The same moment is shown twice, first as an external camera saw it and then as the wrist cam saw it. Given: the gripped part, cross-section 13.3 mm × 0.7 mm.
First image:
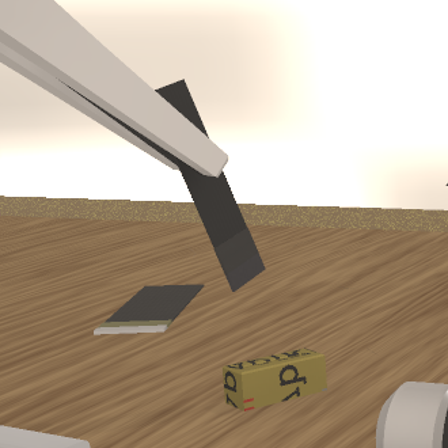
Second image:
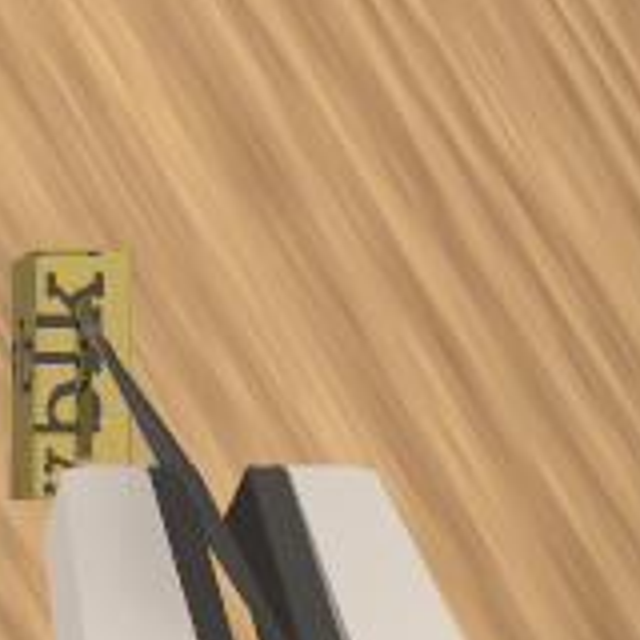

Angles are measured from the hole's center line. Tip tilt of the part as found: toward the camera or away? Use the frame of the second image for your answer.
As found, the tip is tilted 12° away from the camera.

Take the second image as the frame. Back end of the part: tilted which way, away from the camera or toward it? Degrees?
Toward the camera, 12°

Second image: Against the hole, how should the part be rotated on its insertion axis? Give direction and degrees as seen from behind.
Clockwise 29°

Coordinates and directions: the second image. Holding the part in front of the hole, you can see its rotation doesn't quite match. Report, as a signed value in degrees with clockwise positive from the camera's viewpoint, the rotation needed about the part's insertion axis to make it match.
+29 degrees

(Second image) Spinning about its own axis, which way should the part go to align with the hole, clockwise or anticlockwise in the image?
It should go clockwise.

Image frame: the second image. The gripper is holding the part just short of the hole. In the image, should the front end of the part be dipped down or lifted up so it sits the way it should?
down

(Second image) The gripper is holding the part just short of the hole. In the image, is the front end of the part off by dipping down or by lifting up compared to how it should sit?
up

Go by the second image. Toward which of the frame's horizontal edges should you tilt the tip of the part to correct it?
Toward the bottom edge

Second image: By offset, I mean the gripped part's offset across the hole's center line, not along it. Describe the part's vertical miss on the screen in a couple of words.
Too far down

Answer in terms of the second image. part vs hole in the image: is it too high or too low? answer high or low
low

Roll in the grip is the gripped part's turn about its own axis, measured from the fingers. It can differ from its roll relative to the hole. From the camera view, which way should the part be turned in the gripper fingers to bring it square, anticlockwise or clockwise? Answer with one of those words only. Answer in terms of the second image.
clockwise

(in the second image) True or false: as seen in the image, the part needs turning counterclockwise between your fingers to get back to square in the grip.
False

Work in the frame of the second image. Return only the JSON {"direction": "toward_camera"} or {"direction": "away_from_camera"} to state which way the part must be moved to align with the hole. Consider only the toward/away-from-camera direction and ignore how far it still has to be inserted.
{"direction": "away_from_camera"}
